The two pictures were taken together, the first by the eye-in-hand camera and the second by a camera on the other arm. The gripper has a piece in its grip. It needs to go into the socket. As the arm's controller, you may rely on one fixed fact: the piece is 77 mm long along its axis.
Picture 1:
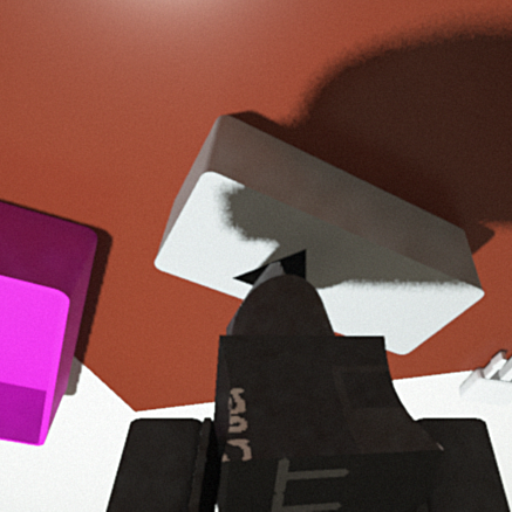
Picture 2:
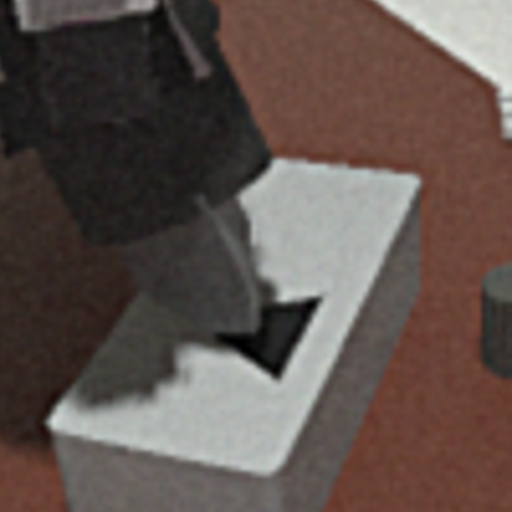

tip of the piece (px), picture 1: (268, 283)
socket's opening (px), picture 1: (281, 278)
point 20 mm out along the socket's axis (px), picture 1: (277, 333)
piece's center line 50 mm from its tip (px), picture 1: (293, 408)
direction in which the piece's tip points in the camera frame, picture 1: [-0.18, -0.42, 0.89]
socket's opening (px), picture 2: (263, 330)
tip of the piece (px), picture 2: (241, 322)
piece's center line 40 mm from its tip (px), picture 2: (143, 132)
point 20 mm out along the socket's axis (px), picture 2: (255, 240)
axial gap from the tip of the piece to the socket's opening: 5.4 mm
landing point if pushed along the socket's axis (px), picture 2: (243, 345)
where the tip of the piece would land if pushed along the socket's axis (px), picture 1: (269, 269)

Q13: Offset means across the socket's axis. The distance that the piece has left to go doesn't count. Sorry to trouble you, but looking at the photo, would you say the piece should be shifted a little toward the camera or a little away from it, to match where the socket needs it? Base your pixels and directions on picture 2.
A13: away

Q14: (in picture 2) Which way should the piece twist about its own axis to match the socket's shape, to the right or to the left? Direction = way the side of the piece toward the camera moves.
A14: left

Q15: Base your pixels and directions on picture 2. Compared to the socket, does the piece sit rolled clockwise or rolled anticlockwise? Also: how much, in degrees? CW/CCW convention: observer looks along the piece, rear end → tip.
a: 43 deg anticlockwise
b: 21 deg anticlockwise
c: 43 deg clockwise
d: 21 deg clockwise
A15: b

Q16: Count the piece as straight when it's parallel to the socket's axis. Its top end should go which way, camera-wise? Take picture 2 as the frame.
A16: Toward the camera.

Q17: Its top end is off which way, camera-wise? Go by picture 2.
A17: Away from the camera.

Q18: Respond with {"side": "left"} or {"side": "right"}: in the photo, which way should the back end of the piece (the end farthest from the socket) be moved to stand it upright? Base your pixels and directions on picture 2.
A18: {"side": "right"}

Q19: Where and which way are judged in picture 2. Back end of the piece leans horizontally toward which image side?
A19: Left

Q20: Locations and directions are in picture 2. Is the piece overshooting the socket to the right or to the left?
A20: left

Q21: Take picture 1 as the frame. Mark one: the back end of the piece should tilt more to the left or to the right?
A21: left

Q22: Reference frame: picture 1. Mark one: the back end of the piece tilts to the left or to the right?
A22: right
